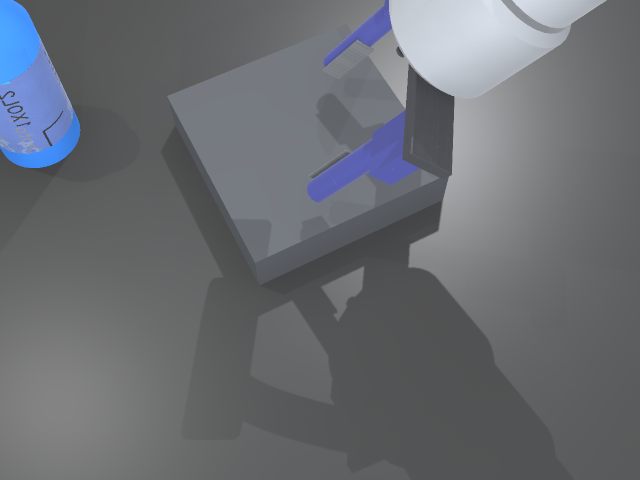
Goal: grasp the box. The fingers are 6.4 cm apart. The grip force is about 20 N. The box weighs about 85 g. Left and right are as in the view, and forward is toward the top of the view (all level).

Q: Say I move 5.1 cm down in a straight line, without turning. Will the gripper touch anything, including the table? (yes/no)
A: yes
